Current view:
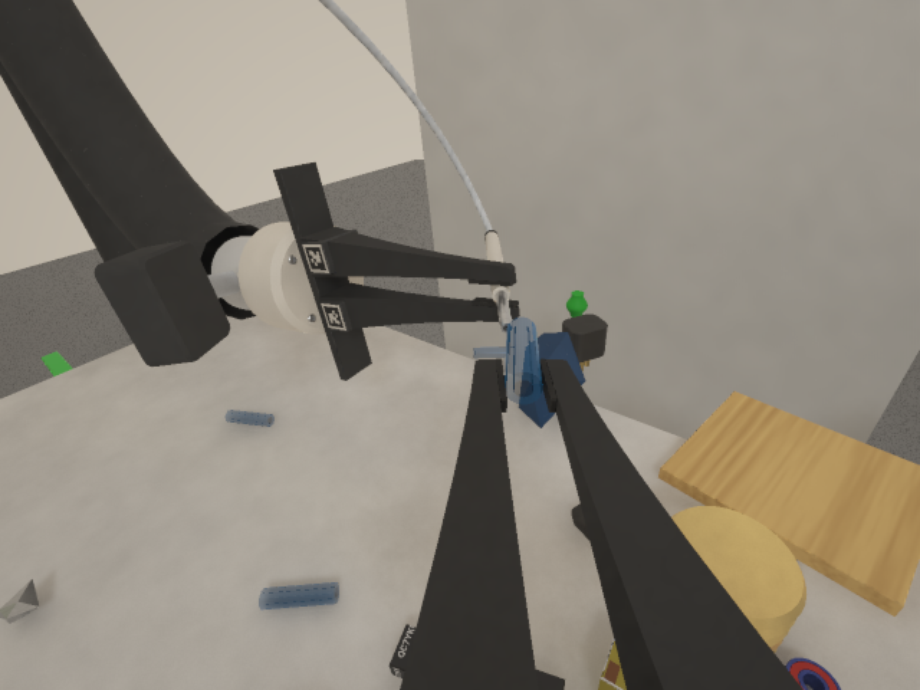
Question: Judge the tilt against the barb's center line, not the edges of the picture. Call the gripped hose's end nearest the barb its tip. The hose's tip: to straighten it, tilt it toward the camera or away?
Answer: Toward, by 6°.

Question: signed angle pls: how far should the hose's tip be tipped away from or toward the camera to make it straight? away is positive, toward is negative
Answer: -6°

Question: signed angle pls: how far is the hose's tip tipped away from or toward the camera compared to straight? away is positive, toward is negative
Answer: +6°

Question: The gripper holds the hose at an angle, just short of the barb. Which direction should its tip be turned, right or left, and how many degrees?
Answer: Left, 4 degrees

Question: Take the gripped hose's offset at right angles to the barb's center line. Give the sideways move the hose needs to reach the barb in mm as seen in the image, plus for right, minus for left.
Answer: -5 mm
